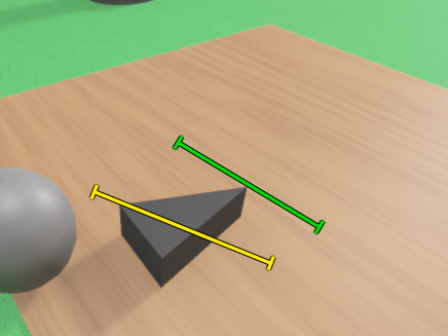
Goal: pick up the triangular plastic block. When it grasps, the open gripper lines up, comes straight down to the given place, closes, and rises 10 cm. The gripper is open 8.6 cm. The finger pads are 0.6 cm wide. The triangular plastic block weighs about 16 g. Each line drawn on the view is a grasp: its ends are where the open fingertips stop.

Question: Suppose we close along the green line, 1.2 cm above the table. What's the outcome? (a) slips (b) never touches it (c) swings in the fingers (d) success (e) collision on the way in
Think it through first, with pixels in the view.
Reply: Open fingertips: (178, 142) and (319, 227)
Way in: clear.
Between the pads: nothing. They close 0.6 cm to the side of it.
Answer: b
